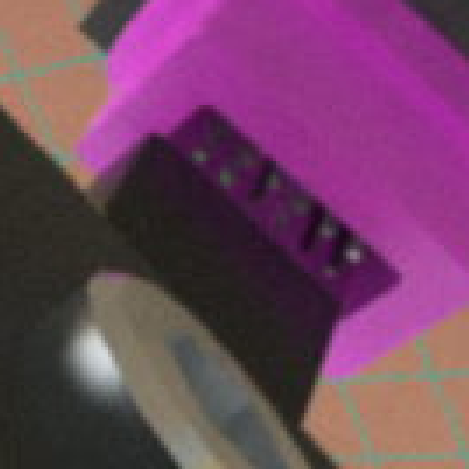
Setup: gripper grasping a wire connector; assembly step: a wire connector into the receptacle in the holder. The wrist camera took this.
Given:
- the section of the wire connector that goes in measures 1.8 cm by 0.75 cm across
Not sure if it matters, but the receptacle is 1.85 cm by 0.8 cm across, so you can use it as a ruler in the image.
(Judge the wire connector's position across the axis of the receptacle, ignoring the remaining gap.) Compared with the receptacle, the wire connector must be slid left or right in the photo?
Right
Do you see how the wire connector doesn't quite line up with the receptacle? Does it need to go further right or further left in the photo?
It needs to go further right.
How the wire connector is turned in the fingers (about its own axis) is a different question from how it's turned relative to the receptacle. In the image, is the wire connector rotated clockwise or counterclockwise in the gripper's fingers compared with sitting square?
counterclockwise
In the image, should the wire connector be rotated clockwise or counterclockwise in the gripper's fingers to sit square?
clockwise
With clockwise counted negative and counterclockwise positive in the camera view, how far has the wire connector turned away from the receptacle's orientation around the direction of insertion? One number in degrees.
-2.3°
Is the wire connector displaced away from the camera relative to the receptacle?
Yes
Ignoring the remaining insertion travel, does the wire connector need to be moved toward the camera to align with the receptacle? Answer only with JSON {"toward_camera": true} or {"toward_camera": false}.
{"toward_camera": true}
